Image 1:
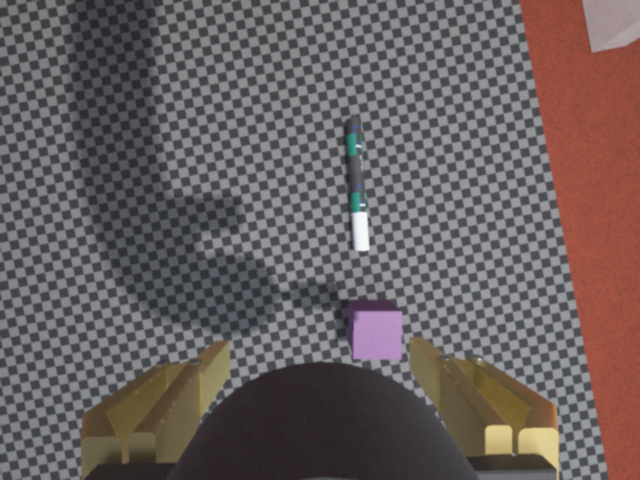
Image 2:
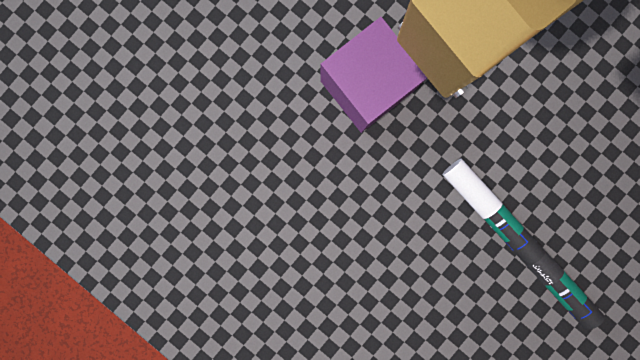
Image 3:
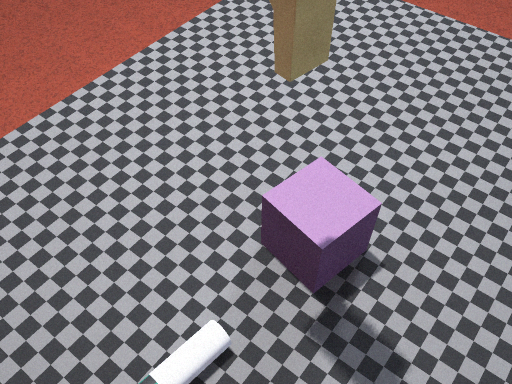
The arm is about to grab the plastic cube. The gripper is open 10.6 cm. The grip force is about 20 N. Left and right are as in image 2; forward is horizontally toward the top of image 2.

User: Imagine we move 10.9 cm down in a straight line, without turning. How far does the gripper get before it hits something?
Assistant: About 9.7 cm
